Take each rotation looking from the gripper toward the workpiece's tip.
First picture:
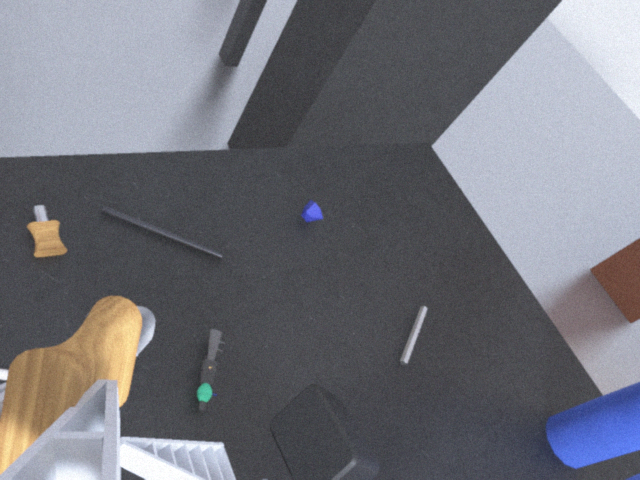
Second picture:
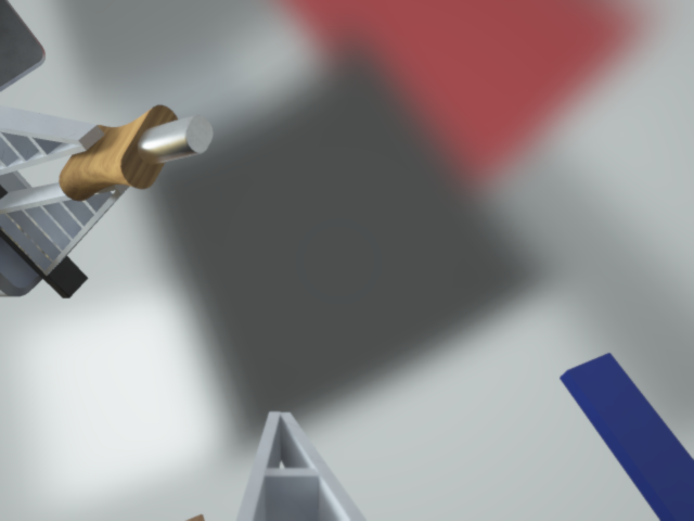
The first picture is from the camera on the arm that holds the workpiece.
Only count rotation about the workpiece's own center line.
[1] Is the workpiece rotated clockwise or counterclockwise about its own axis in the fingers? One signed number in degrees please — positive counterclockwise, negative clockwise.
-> -14
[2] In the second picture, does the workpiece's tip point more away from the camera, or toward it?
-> Toward
